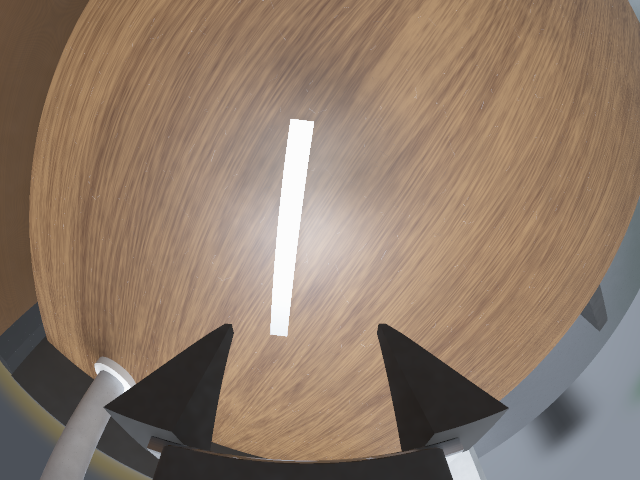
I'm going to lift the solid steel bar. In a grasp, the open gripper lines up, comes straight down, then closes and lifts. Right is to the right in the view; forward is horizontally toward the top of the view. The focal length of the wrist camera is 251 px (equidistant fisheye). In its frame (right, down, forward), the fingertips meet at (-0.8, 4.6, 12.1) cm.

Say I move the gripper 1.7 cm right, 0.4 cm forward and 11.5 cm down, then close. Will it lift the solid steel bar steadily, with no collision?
No
